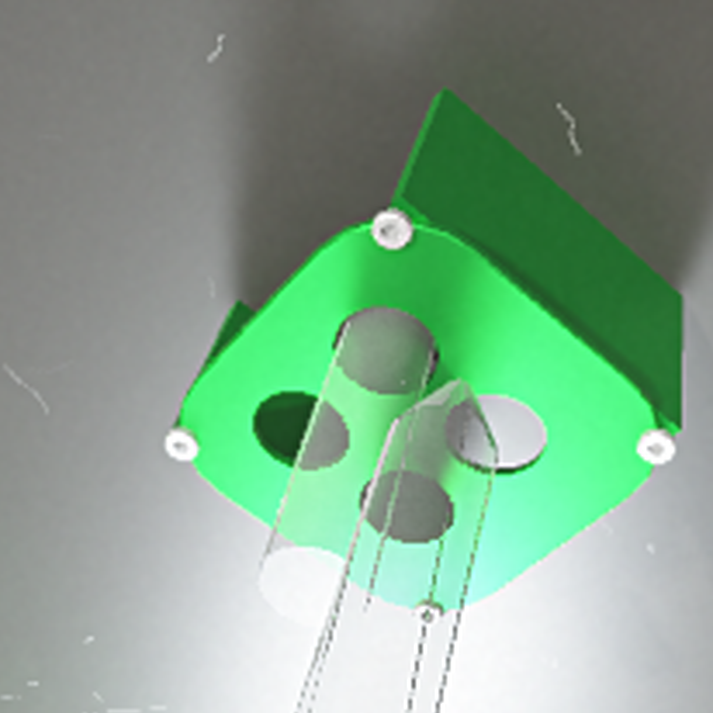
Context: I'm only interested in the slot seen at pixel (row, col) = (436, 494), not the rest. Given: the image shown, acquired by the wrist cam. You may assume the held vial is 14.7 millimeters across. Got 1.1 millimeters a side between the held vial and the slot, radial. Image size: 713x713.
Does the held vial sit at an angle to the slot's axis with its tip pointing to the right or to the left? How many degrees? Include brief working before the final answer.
Tip at (460, 390)
50 mm back along its center line: (381, 662)
If it were straight, that would be at (399, 669)
The difference has a component of 18.3 px to the left
At about 9.16 px/mm, that's 18.3 / 9.16 = 2.0 mm
Its back end leans asin(2.0 / 50) = 2° that way, so its tip points to the right
So: right, 2°
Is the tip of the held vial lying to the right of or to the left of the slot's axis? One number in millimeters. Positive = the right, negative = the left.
-6.4
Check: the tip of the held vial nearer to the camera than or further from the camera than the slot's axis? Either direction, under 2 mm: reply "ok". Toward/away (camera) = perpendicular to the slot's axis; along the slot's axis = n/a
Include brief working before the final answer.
Tip at (460, 390), slot at (494, 436)
Gap along the axis ≈ 21.6 mm
Pushed straight in, it lands at (481, 304)
Its miss has a component of 126.5 px nearer to the camera
Scale that way ≈ 5.13 px/mm
Offset = 126.5 / 5.13 = 24.7 mm
So: nearer
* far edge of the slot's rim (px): (486, 474)
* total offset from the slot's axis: 25.5 mm
